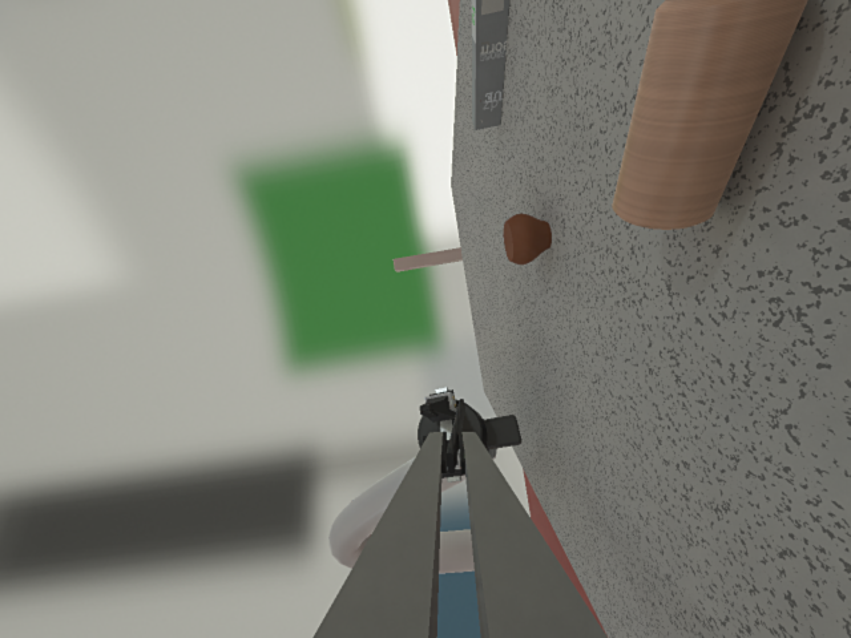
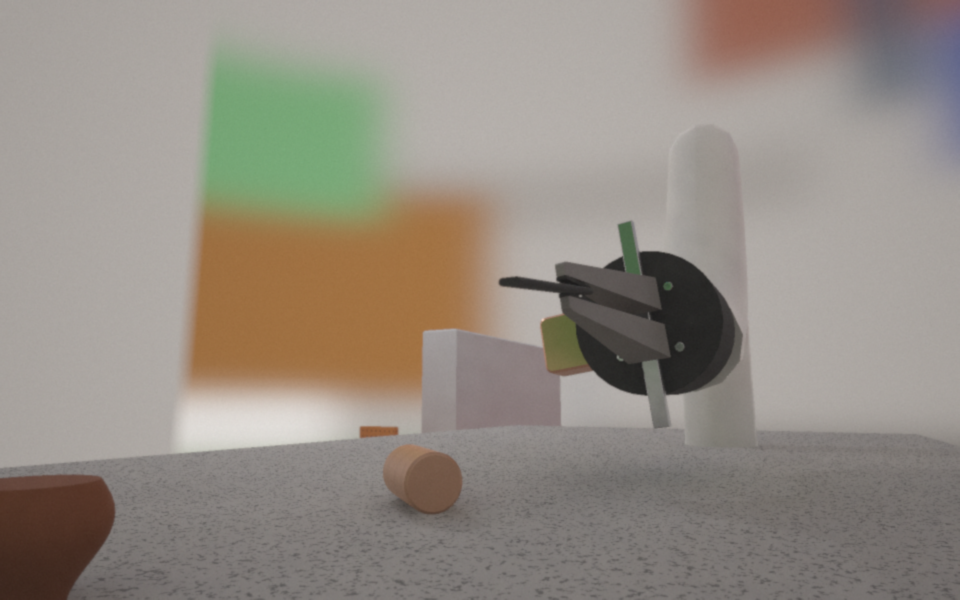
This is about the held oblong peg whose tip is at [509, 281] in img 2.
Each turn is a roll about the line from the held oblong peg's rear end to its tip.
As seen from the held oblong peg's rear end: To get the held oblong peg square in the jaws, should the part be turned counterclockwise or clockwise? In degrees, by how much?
clockwise, 7 degrees
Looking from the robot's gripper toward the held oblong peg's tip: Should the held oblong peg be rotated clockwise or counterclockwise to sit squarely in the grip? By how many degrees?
clockwise, 7 degrees
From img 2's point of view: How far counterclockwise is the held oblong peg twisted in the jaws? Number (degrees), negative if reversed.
-7
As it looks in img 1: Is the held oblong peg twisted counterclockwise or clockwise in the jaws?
counterclockwise
